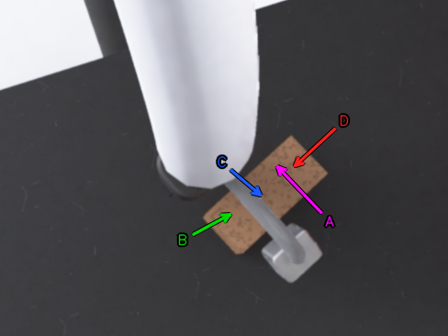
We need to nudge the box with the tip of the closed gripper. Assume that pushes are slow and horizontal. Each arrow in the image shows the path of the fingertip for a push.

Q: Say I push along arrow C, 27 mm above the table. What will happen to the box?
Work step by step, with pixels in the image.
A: The push goes from (231, 170) to (260, 194).
In the image, it goes mostly right.
The center of mass is at (262, 196).
The push's line passes through the center of mass.
Pushing right, through the center of mass, slides it with almost no turn.
Answer: It slides along with almost no turn.
